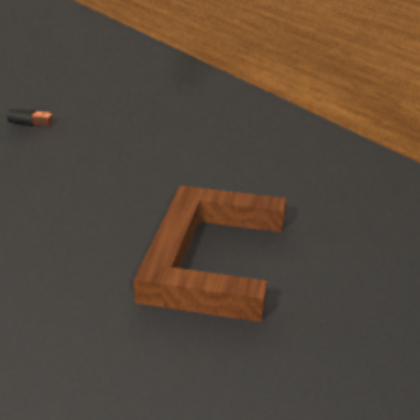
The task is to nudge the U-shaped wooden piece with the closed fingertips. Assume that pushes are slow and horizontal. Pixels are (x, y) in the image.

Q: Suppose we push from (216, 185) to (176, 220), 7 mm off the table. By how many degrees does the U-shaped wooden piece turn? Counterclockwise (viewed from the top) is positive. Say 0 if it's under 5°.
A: 12
